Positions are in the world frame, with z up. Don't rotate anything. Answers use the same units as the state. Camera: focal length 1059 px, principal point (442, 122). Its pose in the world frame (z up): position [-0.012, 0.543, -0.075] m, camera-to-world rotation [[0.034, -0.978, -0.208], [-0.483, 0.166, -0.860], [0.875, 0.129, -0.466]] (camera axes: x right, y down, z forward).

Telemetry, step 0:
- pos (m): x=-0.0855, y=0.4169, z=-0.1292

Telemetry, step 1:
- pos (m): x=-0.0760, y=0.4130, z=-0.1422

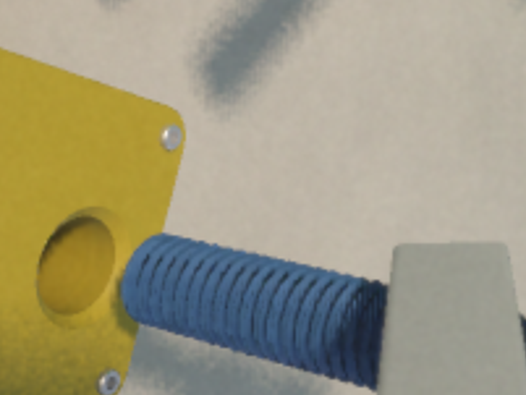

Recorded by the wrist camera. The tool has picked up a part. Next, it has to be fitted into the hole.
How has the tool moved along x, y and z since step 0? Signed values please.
x=0.0095, y=-0.0039, z=-0.0130
